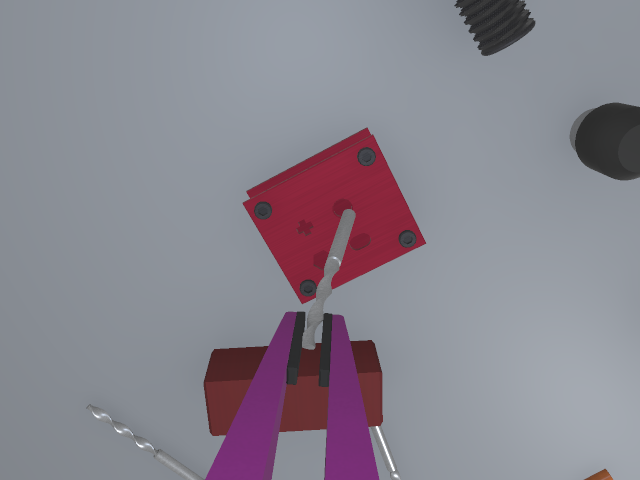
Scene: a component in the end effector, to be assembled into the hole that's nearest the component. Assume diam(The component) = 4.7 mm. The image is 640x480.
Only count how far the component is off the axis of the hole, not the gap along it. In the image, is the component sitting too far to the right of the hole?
Yes
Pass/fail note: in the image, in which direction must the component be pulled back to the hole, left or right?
Left
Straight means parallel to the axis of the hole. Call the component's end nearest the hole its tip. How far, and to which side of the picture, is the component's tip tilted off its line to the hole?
17.8° to the right
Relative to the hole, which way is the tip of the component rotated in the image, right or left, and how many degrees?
Right, 17.8 degrees
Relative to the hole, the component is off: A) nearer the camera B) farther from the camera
B
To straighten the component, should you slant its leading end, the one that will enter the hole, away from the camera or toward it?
away
